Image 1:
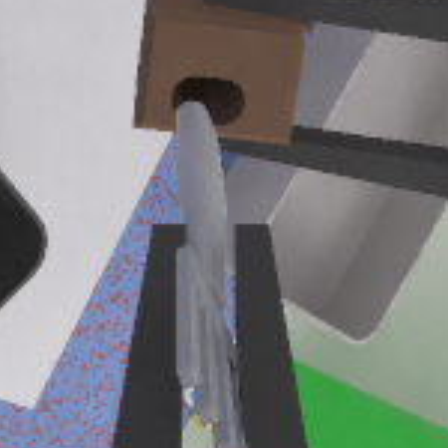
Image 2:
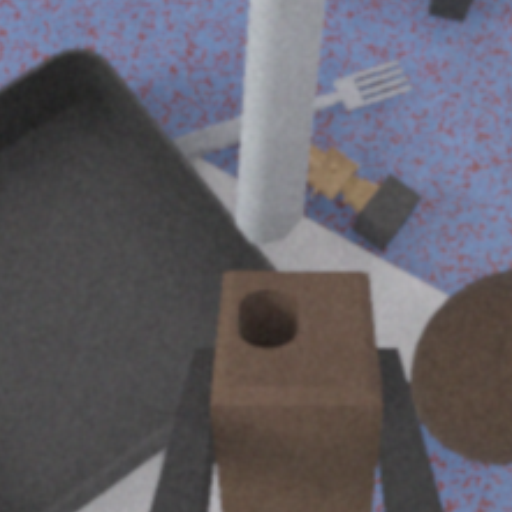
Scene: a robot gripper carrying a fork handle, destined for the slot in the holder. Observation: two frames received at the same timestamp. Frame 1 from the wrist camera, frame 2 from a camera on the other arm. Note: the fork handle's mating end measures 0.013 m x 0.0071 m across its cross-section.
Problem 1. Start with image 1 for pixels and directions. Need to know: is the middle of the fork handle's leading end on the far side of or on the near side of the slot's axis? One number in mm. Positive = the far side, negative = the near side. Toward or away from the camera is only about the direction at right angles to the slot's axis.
-0.9
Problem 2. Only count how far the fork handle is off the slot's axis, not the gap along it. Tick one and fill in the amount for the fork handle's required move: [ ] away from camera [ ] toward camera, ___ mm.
Away from camera, 0.9 mm
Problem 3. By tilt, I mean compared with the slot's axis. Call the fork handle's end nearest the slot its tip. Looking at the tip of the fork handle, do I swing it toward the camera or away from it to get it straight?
Toward
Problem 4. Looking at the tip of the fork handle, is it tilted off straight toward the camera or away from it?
Away
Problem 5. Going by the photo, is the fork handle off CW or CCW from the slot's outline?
It's off 60° CW.
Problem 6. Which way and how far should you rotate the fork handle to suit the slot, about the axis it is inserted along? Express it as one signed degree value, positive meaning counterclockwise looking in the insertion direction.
+60°
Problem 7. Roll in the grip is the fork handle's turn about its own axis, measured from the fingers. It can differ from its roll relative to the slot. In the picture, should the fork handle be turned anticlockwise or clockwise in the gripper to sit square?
clockwise
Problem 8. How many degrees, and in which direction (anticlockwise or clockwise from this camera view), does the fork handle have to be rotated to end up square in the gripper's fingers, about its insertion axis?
23°, clockwise
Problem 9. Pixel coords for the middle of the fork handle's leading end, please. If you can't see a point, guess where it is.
[196, 123]
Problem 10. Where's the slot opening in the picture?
[208, 100]
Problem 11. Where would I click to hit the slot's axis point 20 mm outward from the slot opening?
[211, 130]
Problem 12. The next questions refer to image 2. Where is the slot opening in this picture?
[268, 317]
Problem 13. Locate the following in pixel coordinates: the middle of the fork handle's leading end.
[267, 235]
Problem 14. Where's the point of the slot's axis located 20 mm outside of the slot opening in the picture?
[266, 234]
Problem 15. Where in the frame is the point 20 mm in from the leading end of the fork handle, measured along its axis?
[275, 142]
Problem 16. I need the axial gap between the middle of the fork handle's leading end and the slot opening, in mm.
17.3
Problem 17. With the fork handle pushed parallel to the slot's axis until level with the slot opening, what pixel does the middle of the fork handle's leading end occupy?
[269, 306]
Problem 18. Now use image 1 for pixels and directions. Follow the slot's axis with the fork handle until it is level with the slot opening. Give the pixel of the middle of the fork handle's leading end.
[194, 98]
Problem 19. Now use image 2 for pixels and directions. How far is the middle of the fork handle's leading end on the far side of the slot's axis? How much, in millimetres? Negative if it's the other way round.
+3.3
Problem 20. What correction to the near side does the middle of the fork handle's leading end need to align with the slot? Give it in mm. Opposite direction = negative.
+3.3
